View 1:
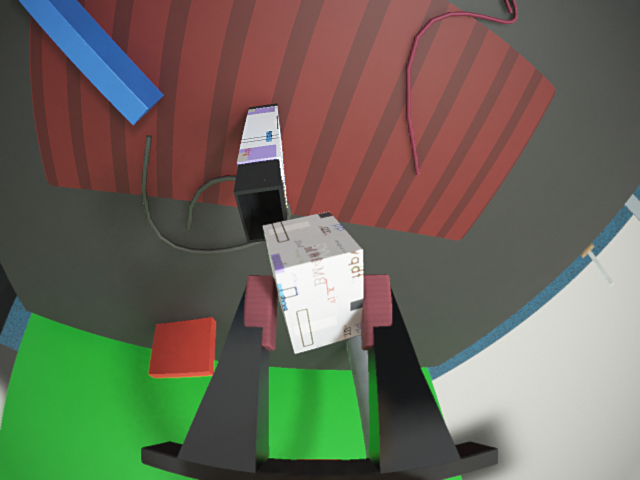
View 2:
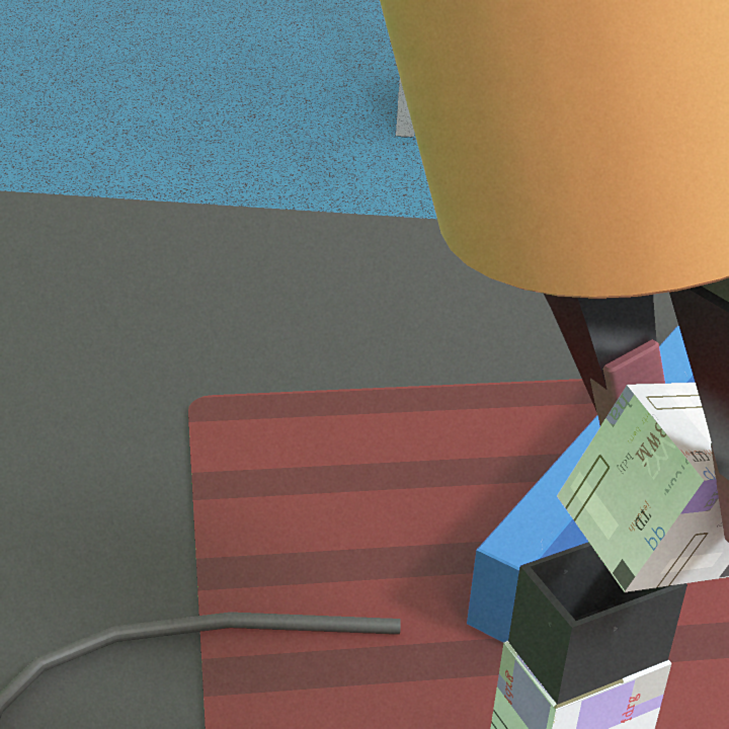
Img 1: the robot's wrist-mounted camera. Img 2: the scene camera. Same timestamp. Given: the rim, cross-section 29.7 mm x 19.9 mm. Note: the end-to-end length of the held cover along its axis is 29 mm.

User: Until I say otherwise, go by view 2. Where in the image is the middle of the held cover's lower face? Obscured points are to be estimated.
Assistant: [653, 536]
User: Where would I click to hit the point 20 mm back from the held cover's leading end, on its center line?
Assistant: [704, 463]
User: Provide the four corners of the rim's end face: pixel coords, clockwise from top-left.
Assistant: [519, 565], [632, 526], [687, 584], [572, 627]
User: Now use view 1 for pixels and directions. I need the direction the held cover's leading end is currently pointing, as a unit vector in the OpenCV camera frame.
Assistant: [-0.29, -0.44, 0.85]
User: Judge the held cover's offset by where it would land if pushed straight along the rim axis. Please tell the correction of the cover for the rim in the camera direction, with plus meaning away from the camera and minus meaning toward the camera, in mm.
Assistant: -2 mm
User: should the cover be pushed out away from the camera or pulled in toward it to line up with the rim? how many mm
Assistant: pulled in toward the camera, 2 mm
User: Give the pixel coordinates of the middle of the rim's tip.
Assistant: [263, 216]
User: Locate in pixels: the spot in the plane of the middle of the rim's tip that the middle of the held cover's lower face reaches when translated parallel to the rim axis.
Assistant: [296, 217]
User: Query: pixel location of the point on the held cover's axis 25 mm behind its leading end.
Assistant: [321, 298]
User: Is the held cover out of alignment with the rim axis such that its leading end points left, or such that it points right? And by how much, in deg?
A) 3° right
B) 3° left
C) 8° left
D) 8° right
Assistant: C
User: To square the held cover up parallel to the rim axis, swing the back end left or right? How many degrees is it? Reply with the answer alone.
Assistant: Left, 8°
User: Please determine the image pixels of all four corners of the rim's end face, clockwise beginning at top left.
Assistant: [233, 192], [281, 185], [289, 237], [247, 243]
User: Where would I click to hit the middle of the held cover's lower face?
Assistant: [302, 258]
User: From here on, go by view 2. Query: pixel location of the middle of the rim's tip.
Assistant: [603, 575]
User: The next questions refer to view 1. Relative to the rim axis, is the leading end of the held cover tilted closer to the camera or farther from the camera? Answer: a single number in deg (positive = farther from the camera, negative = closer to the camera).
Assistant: +17
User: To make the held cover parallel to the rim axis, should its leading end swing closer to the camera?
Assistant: Yes
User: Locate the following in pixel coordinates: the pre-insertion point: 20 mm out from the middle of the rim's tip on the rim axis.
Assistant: [263, 249]
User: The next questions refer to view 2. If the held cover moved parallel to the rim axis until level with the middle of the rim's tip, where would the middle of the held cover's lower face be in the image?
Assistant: [633, 625]
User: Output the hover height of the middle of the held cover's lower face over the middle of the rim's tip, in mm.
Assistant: 25 mm
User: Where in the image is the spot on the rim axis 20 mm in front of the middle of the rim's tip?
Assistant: [617, 504]
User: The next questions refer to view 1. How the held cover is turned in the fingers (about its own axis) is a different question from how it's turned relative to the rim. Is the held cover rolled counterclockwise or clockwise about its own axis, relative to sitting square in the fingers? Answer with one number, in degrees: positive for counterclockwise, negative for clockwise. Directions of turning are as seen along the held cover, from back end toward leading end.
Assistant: +5
